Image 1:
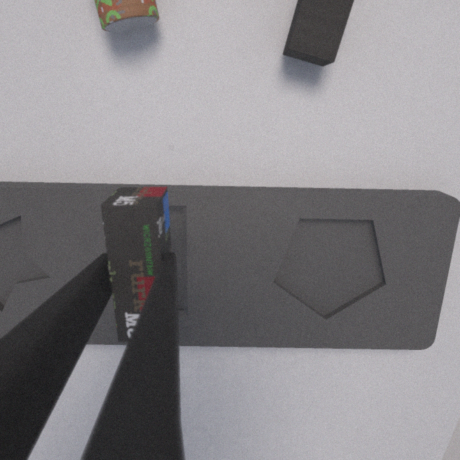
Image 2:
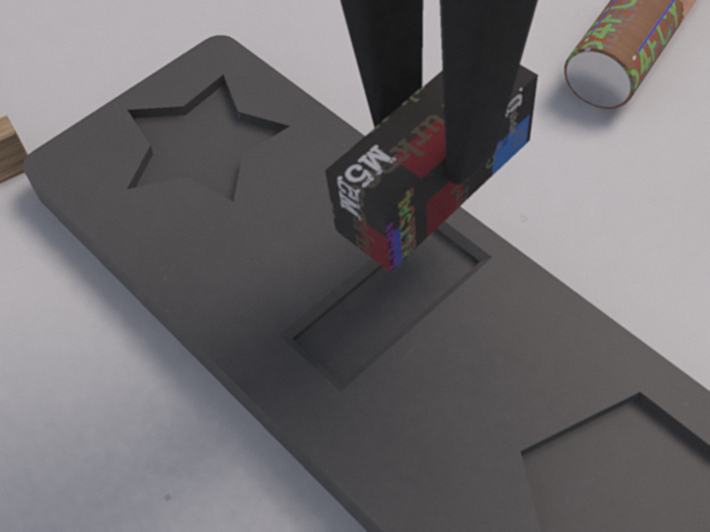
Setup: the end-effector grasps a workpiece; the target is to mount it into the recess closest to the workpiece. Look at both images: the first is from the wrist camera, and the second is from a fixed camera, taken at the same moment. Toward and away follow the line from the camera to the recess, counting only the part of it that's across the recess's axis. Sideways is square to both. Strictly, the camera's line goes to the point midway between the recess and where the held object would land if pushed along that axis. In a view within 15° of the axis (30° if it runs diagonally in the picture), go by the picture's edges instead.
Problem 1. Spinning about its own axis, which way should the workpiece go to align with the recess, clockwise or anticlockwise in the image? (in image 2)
It should go clockwise.
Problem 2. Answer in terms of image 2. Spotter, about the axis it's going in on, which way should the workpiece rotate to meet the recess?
Clockwise
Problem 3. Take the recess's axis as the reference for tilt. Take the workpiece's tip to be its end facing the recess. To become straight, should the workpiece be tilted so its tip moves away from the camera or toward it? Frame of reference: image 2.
It should be tilted so its tip moves toward the camera.
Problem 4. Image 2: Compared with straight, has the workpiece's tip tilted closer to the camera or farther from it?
Farther from the camera.
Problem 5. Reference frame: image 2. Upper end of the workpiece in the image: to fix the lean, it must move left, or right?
right
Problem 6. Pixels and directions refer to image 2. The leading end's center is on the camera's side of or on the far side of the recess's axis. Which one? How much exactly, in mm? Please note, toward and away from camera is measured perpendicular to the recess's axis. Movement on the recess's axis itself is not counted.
Far side, 11.4 mm
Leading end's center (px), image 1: (149,250)
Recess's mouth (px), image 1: (162,263)
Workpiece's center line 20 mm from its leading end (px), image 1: (137,276)
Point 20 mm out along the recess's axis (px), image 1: (154,282)
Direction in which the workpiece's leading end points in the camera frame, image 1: [0.00, -0.35, 0.94]
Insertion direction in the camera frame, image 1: [0.00, -0.31, 0.95]
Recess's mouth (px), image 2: (388,295)
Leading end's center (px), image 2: (435,185)
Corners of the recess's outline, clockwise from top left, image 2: (291,334), (430,219), (480,257), (340,380)
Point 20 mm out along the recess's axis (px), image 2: (386,246)
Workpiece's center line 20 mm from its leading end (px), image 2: (434,124)
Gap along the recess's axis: 27.2 mm
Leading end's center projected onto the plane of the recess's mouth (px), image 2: (432,255)
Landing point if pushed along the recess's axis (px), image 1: (161,228)
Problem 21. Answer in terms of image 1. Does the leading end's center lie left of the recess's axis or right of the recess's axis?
Left
